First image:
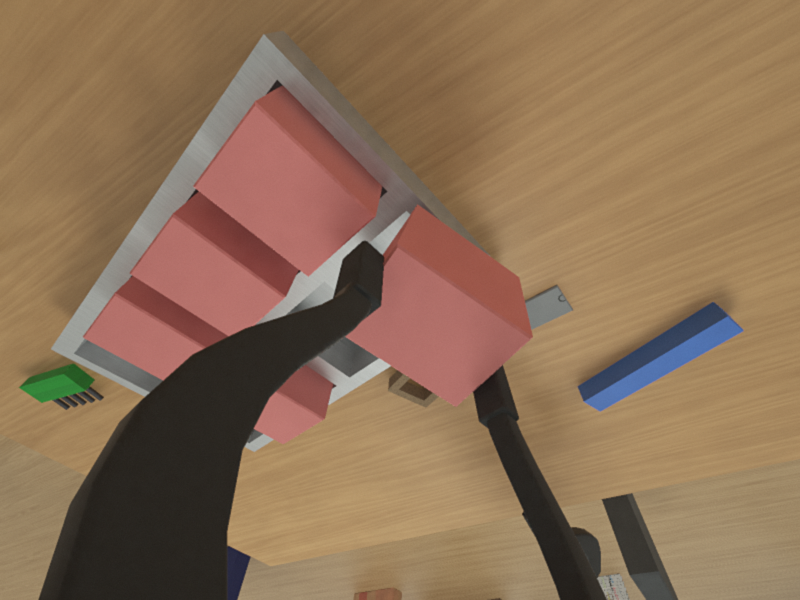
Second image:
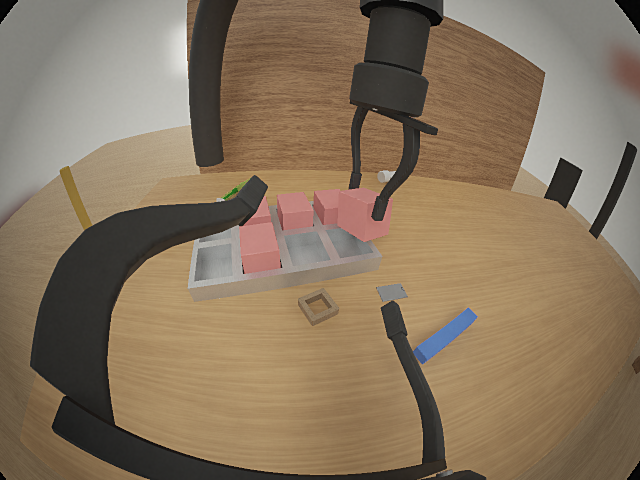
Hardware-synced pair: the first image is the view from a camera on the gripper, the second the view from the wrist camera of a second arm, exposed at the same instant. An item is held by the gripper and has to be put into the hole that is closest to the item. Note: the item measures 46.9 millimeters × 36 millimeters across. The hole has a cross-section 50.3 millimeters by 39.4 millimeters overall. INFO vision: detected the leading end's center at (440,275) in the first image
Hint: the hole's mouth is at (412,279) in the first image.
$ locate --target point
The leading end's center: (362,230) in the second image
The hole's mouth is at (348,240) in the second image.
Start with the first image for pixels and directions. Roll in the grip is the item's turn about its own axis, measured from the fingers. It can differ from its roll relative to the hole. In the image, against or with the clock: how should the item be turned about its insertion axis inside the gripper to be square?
with the clock
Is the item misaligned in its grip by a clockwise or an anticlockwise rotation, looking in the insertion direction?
Anticlockwise
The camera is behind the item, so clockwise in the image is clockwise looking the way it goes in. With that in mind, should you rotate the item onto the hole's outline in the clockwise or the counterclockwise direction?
Rotate it in the clockwise direction.
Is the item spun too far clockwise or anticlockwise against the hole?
anticlockwise
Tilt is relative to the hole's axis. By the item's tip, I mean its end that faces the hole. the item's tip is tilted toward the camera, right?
no
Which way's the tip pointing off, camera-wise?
Away from the camera.
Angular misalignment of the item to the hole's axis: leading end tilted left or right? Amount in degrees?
7 deg right
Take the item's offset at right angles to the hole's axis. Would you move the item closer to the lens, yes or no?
No
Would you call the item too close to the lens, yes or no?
Yes
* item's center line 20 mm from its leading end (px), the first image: (436,300)
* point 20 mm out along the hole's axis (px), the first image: (411,307)
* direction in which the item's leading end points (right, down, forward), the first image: [0.17, -0.47, 0.86]
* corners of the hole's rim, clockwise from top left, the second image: (325,230), (355,226), (373,252), (340,258)
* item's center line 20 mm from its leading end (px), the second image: (363,213)
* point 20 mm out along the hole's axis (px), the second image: (351,226)
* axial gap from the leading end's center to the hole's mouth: 12.5 mm
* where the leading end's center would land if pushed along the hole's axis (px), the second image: (360,239)
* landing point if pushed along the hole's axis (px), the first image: (439,259)
